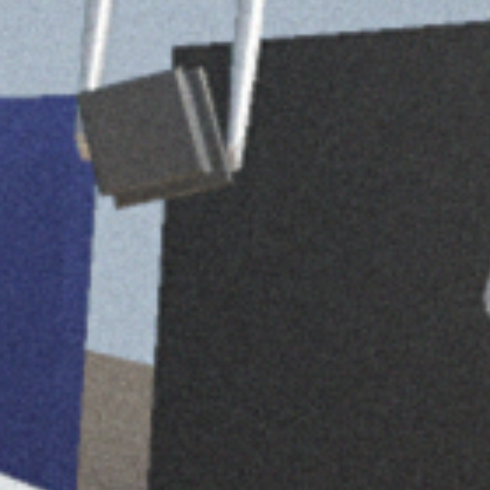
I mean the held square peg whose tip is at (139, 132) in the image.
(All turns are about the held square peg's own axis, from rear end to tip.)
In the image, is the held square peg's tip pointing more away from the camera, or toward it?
toward
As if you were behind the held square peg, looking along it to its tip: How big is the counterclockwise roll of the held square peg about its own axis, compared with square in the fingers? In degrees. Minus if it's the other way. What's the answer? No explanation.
-17
